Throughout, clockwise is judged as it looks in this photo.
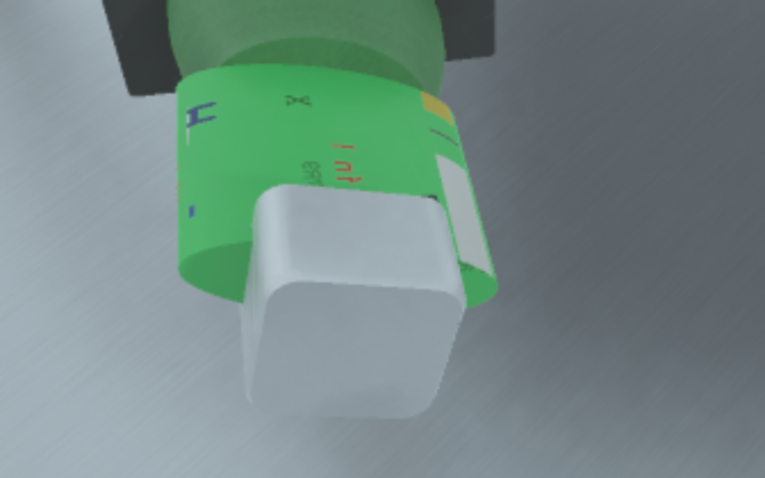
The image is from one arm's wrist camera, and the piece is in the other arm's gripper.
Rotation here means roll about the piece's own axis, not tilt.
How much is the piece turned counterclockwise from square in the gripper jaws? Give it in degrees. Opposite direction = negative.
-16

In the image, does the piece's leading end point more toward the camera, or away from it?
Toward

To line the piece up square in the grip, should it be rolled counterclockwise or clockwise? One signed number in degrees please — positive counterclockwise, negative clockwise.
16
